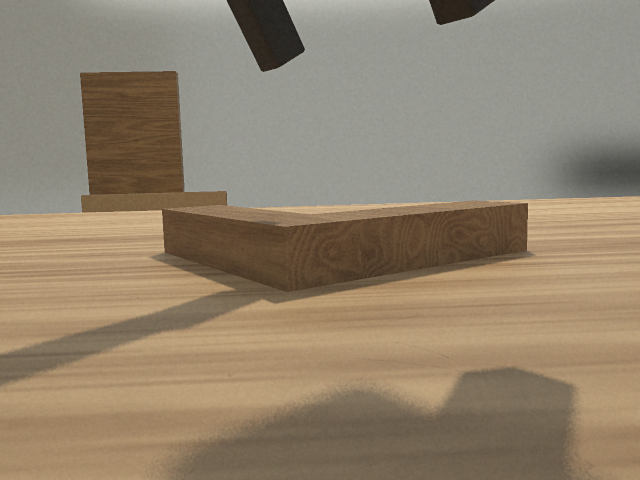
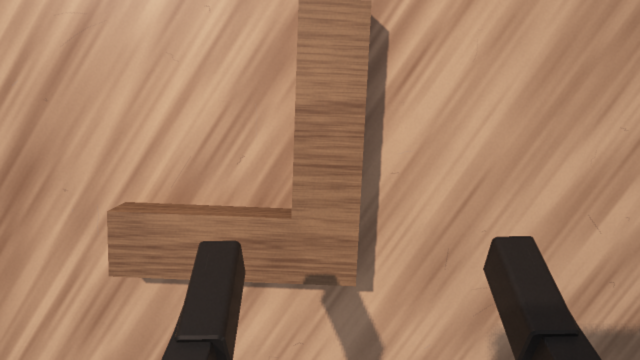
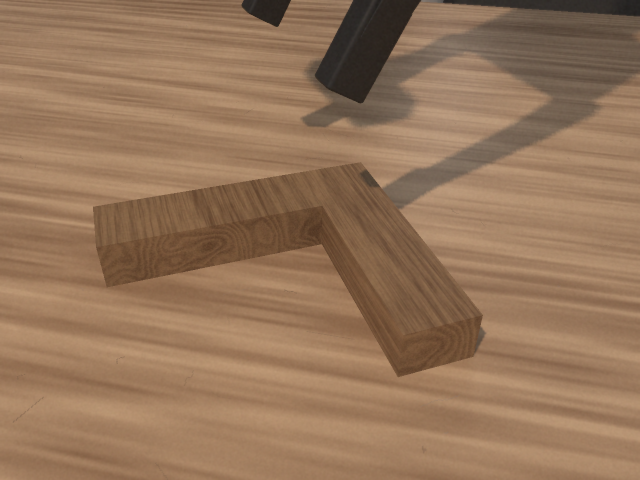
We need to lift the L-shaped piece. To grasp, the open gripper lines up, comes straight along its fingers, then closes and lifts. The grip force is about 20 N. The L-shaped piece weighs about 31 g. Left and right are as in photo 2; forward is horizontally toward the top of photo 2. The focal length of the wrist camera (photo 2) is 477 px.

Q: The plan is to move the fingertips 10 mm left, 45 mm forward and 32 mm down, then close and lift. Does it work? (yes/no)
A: no

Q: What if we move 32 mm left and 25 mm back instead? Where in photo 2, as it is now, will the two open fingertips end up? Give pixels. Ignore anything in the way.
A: [113, 357] and [347, 353]

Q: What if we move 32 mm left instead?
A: [109, 257] and [351, 253]

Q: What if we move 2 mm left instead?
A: [236, 257] and [479, 253]

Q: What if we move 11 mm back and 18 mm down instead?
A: [254, 274] and [462, 271]

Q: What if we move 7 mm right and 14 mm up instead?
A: [267, 278] and [544, 274]

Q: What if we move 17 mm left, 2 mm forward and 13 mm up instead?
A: [151, 269] and [425, 265]
